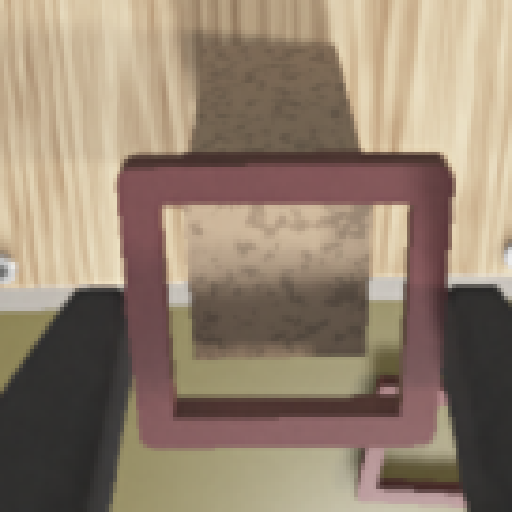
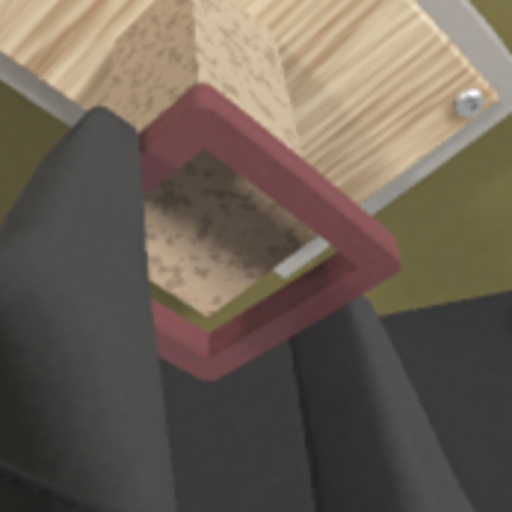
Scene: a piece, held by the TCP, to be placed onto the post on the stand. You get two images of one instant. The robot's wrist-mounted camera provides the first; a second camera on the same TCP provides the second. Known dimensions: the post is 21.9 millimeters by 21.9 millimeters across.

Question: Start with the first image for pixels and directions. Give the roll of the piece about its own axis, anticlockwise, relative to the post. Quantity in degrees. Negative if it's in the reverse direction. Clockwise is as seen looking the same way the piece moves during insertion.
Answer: 0

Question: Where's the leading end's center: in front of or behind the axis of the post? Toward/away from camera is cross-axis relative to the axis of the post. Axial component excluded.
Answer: behind

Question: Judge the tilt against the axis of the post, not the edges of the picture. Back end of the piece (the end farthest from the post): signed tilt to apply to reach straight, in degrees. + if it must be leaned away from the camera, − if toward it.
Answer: 4°

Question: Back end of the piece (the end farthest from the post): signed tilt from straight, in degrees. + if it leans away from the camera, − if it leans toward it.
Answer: -4°
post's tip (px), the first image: [279, 282]
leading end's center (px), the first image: [286, 297]
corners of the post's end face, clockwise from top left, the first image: [182, 203], [372, 199], [366, 355], [194, 360]
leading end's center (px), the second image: [206, 241]
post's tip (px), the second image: [205, 238]
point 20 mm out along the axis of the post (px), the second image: [210, 351]
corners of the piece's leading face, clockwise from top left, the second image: [13, 244], [202, 76], [400, 240], [208, 358]
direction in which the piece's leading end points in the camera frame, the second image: [0.08, -0.77, 0.63]
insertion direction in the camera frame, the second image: [0.05, -0.73, 0.68]
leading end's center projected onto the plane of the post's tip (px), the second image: [206, 232]
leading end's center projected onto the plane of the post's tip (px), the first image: [285, 289]

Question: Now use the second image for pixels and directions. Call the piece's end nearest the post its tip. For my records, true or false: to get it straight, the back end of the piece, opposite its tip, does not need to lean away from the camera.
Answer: True

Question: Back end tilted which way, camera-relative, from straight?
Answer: Away from the camera.

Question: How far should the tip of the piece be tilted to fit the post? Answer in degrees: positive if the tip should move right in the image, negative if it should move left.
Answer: -2°

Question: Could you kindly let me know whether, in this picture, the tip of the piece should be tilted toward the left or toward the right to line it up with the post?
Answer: The tip should be tilted toward the left.
